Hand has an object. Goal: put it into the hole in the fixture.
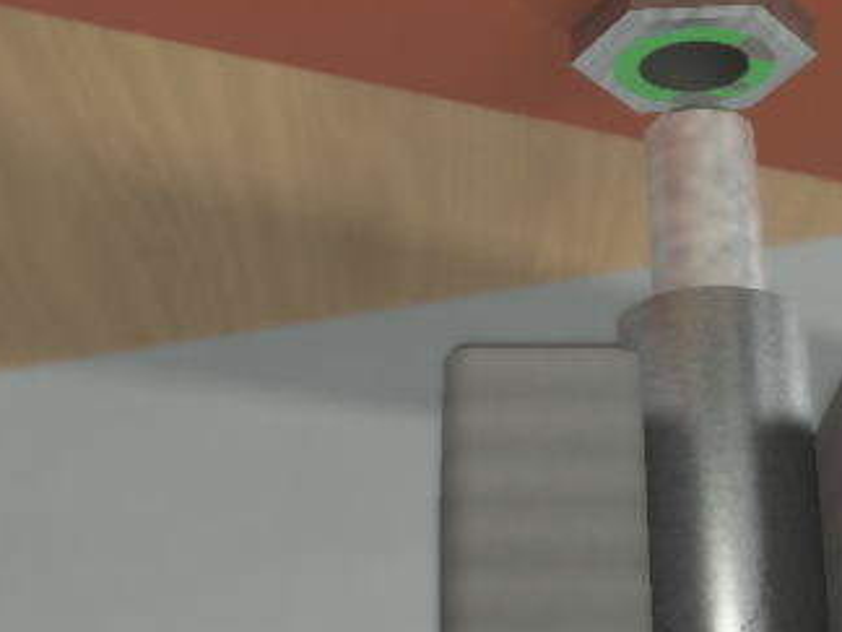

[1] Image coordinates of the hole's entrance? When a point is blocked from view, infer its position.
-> (694, 66)
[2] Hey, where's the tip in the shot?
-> (697, 119)
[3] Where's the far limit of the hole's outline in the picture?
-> (695, 91)
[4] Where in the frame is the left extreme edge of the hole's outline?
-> (638, 69)
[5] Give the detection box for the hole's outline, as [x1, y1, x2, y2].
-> [638, 39, 750, 91]
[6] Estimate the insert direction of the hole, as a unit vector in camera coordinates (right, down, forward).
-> [0.00, -0.88, 0.48]
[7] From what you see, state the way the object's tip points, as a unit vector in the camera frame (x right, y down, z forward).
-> [0.00, -0.88, 0.48]
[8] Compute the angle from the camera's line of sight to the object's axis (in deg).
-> 64
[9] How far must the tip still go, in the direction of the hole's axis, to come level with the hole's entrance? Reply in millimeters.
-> 3.0 mm
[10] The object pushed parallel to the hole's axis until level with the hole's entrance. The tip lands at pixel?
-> (694, 66)
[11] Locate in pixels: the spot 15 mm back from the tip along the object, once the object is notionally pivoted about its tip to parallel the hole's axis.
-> (714, 400)
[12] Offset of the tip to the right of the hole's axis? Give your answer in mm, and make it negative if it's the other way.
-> 0.0
